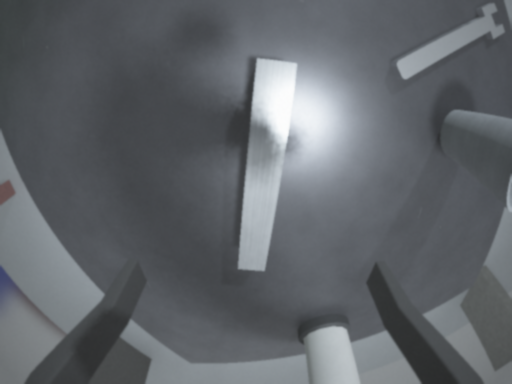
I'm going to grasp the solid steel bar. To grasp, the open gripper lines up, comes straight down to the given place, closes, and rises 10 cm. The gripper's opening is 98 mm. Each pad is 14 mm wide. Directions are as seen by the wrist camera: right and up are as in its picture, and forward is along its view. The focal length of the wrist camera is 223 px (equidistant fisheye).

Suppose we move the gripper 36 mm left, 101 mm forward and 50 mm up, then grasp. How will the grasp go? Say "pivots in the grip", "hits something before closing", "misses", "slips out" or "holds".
hits something before closing
